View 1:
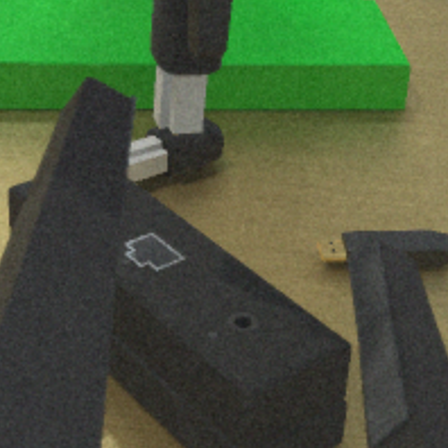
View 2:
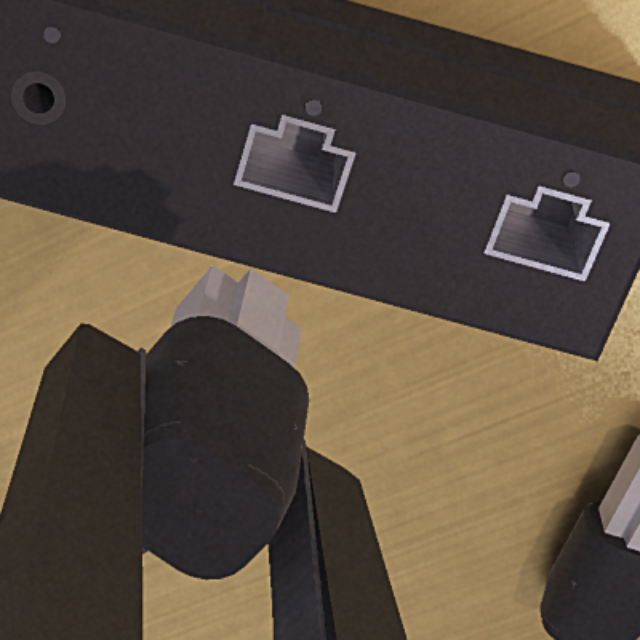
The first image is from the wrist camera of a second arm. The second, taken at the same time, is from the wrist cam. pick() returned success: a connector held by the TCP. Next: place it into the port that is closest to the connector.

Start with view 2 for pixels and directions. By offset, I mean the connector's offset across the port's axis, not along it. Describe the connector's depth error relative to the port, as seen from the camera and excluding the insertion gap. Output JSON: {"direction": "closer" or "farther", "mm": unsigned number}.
{"direction": "farther", "mm": 3}
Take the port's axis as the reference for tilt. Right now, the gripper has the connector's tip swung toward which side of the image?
Right
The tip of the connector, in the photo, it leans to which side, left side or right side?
right
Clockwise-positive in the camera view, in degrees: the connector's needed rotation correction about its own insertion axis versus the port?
-21°
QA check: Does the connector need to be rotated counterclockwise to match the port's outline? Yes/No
Yes
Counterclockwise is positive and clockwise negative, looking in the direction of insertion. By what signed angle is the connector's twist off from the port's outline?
-21°
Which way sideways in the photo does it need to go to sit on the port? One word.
right
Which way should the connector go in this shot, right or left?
It should go right.
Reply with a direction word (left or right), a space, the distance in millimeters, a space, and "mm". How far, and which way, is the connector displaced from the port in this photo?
left 4 mm
